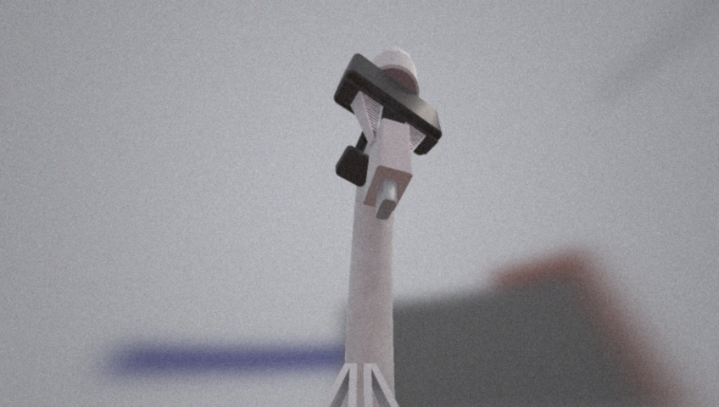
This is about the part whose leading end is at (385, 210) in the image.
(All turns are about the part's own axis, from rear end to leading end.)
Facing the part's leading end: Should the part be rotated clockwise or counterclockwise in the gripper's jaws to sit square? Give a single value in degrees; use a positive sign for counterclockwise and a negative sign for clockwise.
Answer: -18

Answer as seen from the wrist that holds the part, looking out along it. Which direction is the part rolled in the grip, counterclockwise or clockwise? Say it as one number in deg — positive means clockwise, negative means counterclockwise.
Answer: 18
